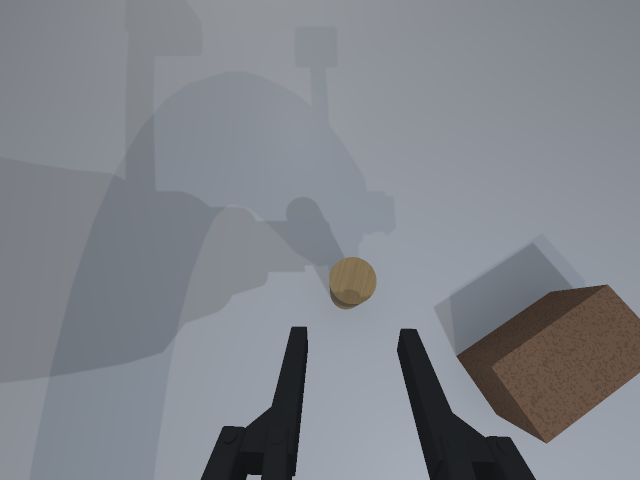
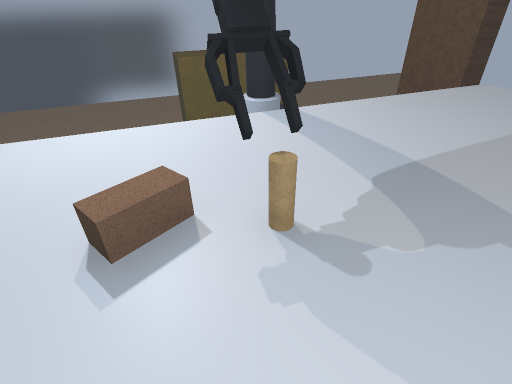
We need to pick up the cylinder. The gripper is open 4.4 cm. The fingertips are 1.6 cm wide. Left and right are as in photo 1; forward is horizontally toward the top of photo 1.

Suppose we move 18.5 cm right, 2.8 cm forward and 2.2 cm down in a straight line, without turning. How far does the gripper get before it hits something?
All the way
